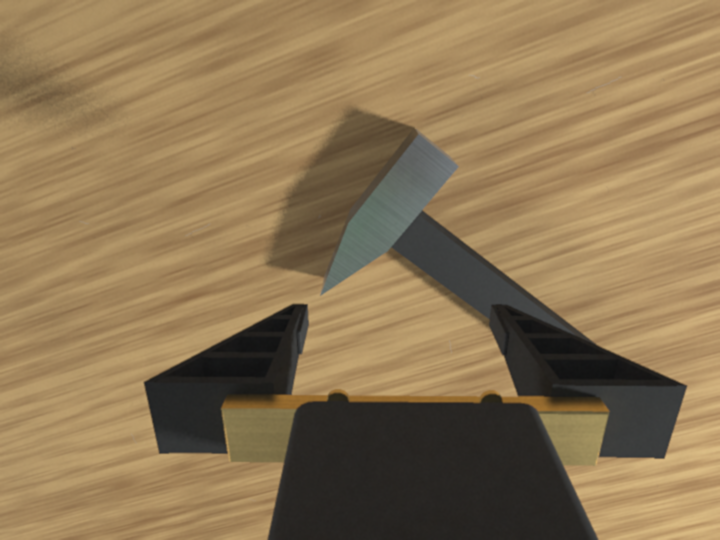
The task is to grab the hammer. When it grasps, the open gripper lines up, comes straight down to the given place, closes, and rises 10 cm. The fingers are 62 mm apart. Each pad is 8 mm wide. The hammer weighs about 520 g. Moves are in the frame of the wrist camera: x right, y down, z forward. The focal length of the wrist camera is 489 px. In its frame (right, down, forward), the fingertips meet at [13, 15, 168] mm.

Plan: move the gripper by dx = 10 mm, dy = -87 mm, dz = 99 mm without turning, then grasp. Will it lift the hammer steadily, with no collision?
No

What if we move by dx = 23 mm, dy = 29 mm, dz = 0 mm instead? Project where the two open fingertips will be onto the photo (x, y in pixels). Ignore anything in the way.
[376, 397] and [558, 398]

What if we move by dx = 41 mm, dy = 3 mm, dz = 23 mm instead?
[420, 317] and [580, 317]
